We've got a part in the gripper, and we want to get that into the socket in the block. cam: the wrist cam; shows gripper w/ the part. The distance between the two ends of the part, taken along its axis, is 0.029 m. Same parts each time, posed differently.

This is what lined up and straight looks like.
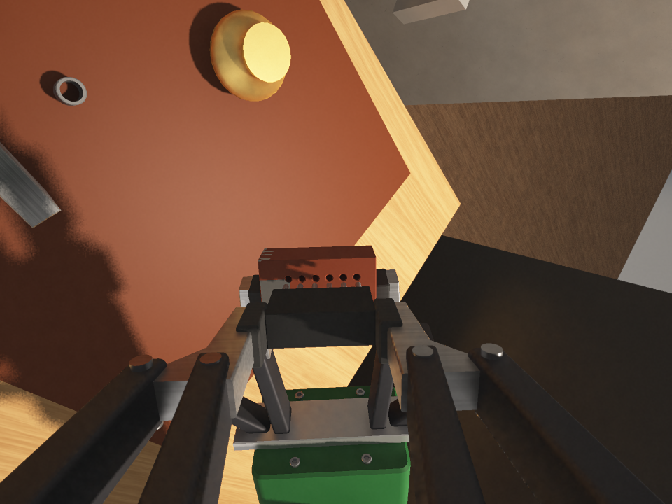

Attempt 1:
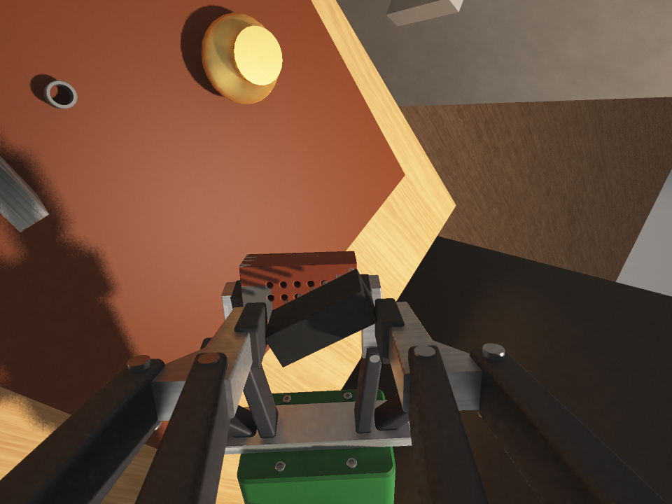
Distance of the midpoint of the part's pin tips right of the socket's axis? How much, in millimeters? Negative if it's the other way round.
6.7

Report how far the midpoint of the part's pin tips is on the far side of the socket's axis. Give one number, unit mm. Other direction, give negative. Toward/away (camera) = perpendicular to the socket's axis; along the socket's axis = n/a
-3.0

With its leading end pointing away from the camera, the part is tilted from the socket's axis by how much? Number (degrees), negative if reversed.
0

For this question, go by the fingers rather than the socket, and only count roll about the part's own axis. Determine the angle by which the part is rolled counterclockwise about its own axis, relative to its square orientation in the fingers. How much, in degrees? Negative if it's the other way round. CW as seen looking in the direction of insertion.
26
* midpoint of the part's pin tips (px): [322, 292]
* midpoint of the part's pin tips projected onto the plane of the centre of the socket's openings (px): [322, 284]

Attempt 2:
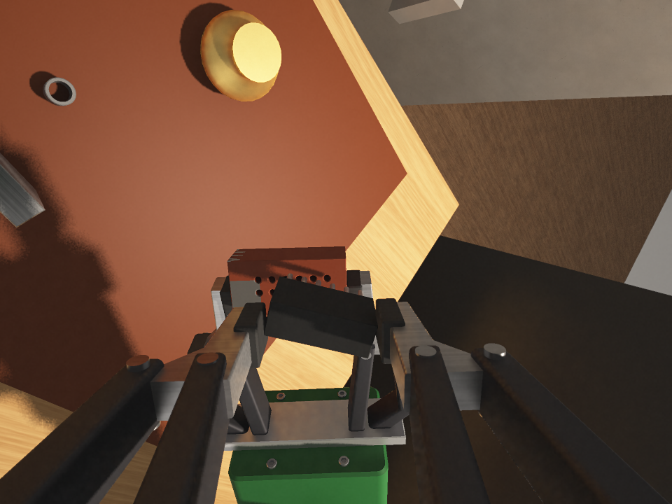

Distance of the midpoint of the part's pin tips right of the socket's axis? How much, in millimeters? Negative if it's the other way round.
11.4

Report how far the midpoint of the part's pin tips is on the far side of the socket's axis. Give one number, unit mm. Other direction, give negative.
-2.7

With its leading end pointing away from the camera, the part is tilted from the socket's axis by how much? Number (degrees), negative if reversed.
-2

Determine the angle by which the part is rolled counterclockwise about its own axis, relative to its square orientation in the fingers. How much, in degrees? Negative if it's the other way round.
-16
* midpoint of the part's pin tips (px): [323, 290]
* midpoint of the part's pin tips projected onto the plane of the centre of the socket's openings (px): [324, 284]

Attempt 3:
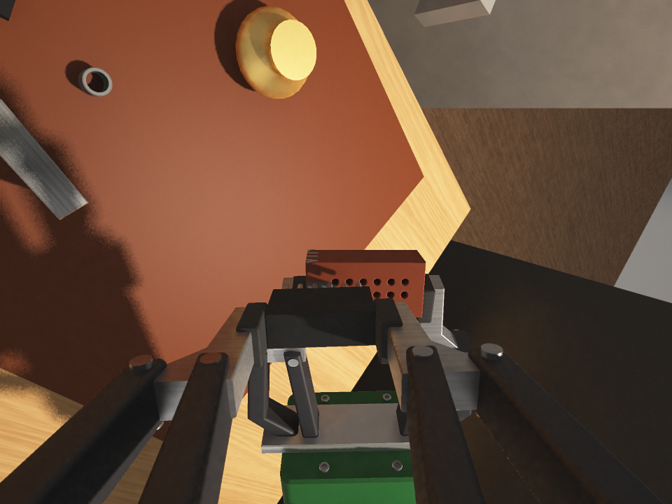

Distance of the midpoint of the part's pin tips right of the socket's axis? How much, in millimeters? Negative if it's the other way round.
-17.1

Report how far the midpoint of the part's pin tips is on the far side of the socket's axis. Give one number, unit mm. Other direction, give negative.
-2.3

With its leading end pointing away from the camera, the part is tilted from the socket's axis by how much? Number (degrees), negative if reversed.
0

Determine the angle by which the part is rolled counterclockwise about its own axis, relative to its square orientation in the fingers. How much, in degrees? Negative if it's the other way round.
0
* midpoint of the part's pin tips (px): [322, 292]
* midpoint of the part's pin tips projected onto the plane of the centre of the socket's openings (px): [322, 288]

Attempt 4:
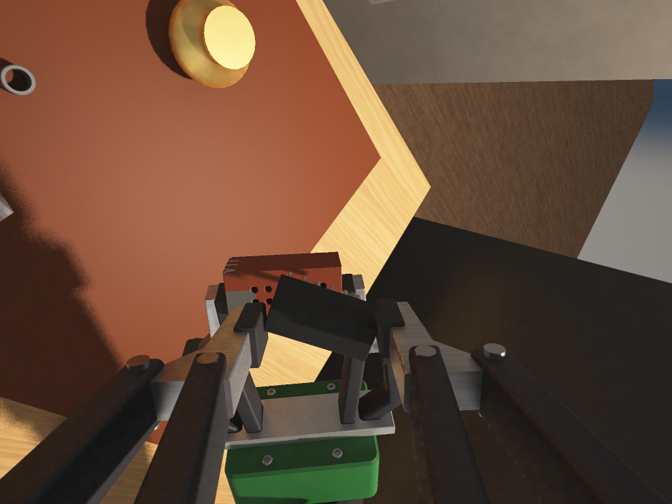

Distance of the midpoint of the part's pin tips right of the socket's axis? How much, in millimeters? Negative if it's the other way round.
12.1

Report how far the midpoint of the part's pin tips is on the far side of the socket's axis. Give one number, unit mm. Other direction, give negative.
-4.1

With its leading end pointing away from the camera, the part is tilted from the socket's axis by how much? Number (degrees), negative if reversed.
3

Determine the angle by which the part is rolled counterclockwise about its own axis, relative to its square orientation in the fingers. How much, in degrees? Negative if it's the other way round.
-21
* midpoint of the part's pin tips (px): [322, 292]
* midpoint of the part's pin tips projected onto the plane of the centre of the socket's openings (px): [321, 283]

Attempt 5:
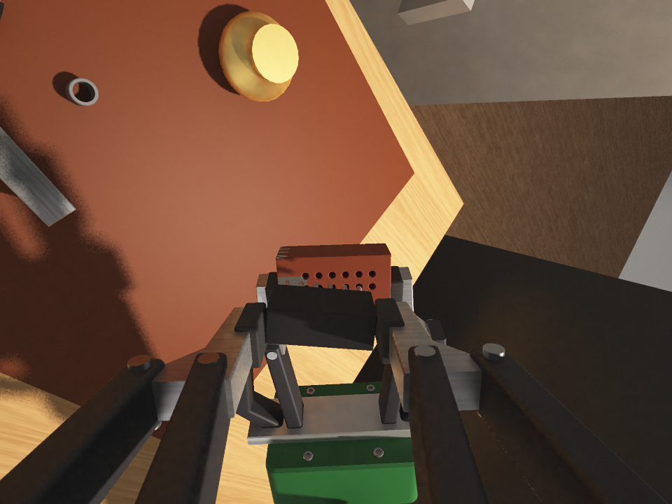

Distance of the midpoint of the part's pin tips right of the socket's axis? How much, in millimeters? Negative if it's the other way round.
-6.1

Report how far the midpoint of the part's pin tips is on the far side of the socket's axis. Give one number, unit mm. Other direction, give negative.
-0.2

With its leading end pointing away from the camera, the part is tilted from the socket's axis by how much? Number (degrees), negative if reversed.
0

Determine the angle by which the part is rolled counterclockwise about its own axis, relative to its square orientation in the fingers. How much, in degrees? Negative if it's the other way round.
-7
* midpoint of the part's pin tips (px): [322, 292]
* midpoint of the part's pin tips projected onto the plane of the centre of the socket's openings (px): [322, 281]

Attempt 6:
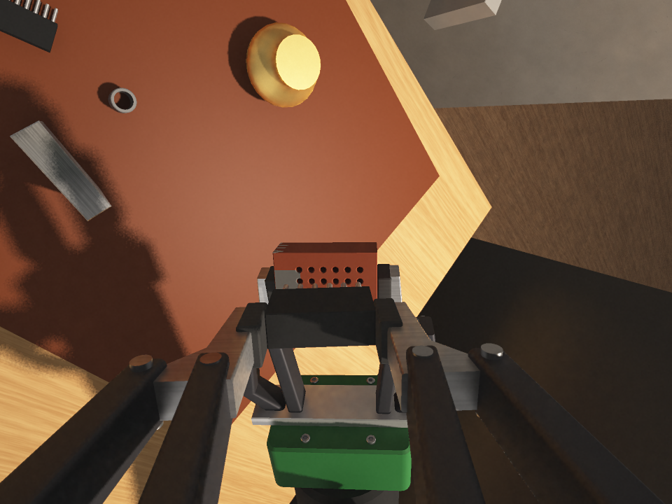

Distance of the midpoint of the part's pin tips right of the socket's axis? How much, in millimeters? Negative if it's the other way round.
-0.8

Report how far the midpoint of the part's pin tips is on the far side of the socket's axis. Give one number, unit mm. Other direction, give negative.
-2.7

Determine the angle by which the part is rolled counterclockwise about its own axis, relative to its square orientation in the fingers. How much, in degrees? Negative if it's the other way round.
0
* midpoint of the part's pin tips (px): [322, 292]
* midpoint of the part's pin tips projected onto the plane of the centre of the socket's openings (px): [329, 269]

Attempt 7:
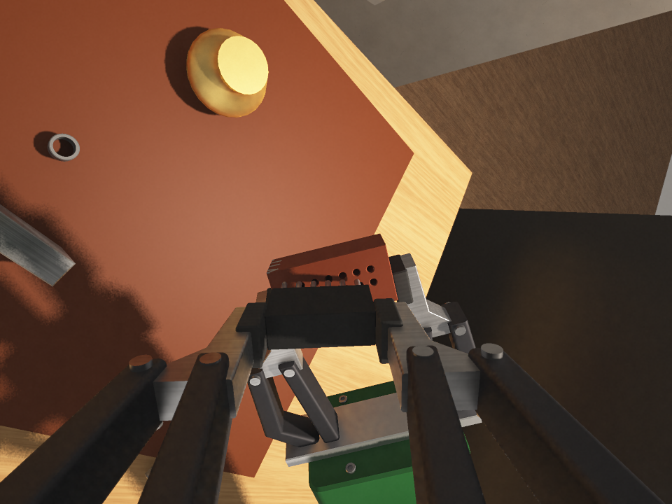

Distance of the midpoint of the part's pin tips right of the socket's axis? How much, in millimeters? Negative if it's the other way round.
-5.7

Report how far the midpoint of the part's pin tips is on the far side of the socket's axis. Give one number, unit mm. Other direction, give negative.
1.3

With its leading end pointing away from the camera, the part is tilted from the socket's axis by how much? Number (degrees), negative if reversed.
-3

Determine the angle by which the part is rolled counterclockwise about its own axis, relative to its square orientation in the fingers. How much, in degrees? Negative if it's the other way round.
0
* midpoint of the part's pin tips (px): [321, 289]
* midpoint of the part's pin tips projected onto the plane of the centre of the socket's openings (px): [321, 287]
